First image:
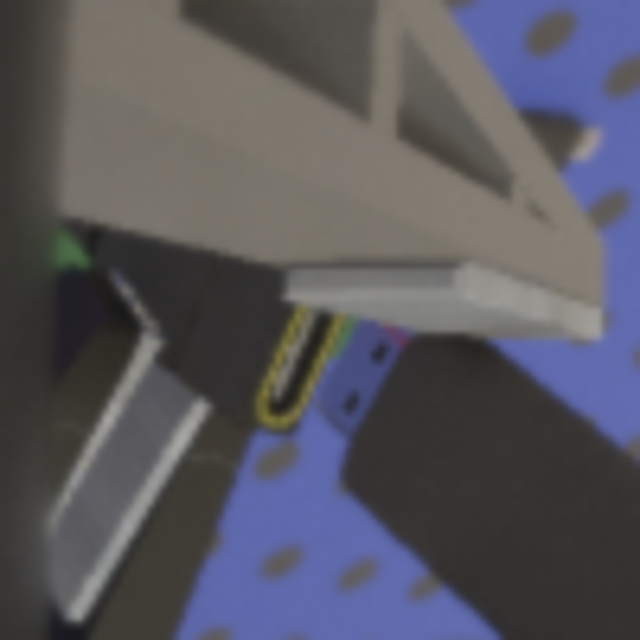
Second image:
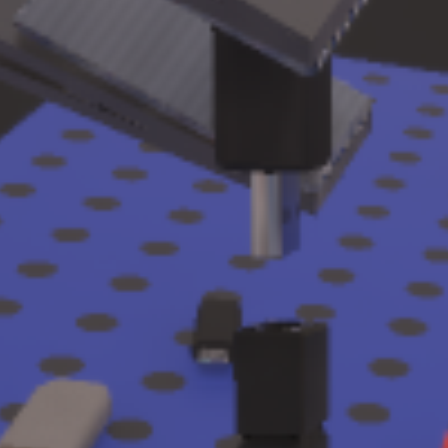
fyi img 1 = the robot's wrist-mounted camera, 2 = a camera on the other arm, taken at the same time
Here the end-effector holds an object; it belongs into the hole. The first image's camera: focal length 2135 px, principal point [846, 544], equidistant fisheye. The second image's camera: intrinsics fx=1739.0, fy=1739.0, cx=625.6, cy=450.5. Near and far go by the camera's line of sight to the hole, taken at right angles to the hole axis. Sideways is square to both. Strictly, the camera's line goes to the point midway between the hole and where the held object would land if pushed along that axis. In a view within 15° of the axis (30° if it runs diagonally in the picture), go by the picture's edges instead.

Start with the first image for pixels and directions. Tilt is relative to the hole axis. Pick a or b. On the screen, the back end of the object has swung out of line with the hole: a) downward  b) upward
a
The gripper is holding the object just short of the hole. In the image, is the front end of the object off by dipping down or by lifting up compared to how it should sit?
up
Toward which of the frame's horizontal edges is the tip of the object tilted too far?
Toward the top edge
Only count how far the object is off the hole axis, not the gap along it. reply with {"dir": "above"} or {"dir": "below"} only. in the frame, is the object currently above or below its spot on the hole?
{"dir": "above"}
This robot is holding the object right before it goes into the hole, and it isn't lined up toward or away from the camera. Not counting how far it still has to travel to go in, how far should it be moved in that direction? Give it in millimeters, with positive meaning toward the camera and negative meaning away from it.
-1.4 mm
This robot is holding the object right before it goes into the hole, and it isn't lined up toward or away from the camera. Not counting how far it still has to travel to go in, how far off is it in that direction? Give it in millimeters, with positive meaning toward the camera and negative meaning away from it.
+1.4 mm
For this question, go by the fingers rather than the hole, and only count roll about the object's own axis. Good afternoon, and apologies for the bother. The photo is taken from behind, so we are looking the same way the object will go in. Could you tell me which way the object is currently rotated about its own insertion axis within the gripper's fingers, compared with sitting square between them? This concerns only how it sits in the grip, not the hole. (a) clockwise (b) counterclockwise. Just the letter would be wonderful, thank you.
a
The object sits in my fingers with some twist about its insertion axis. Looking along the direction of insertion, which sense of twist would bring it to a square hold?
Counterclockwise
